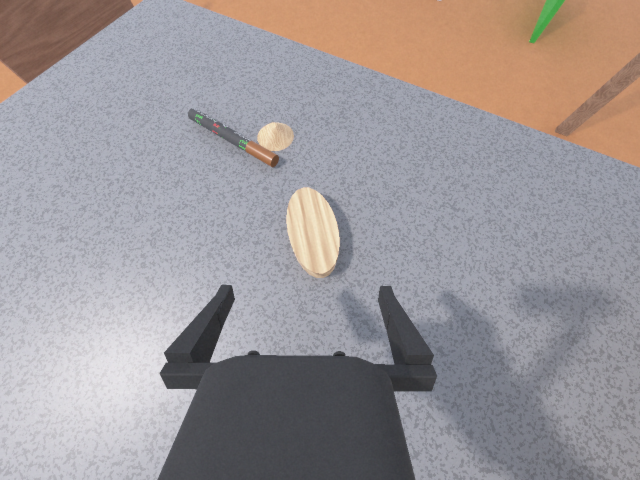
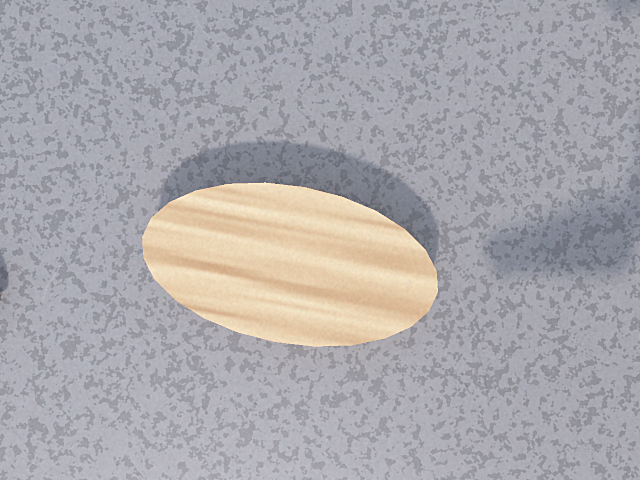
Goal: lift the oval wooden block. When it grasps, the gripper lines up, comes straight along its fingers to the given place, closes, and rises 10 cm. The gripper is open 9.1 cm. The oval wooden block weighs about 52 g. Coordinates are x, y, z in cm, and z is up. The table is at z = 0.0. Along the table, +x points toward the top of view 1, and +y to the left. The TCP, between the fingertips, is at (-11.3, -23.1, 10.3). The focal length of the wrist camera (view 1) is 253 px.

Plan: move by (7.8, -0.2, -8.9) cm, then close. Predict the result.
It's held firmly, and lifts cleanly.

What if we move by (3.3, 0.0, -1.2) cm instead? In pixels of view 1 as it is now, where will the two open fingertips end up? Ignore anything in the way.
(244, 248) and (371, 249)

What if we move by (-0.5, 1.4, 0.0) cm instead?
(210, 300) and (356, 301)
